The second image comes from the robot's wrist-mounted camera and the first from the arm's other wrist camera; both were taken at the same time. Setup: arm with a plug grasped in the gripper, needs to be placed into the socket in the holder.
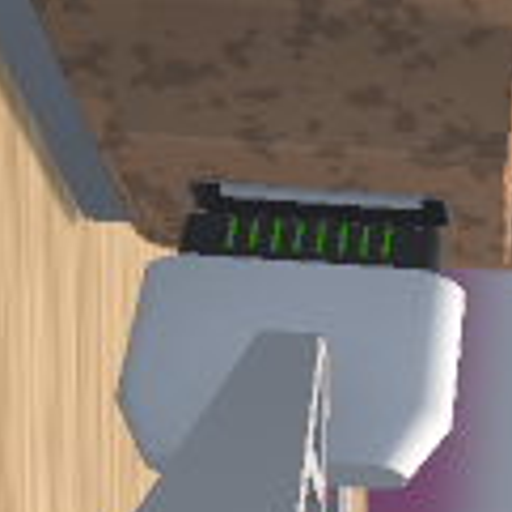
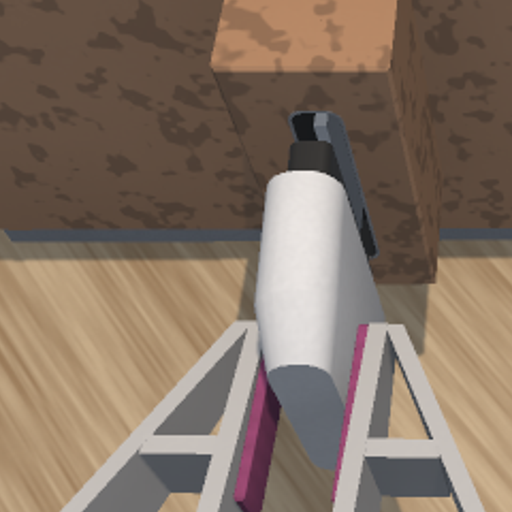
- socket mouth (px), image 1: [320, 205]
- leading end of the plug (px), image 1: [316, 231]
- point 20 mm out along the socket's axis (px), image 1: [291, 370]
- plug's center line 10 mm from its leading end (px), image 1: [302, 315]
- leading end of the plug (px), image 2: [334, 214]
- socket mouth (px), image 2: [337, 191]
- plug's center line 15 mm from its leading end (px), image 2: [327, 324]
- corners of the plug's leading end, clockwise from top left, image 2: [287, 140], [331, 138], [374, 276], [337, 277]
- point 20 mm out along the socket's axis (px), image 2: [318, 337]
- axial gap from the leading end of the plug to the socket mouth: 3.3 mm
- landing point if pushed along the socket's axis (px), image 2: [337, 191]
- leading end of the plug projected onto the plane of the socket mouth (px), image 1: [320, 205]
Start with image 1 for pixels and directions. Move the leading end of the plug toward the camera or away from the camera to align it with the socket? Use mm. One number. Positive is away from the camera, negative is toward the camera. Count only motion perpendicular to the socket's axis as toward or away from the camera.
0.0
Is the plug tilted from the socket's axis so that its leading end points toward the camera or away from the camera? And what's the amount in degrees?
3° toward
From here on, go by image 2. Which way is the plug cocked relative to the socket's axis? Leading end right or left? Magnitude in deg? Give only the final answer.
3° left
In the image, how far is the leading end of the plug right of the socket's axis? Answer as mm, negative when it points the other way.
0.0
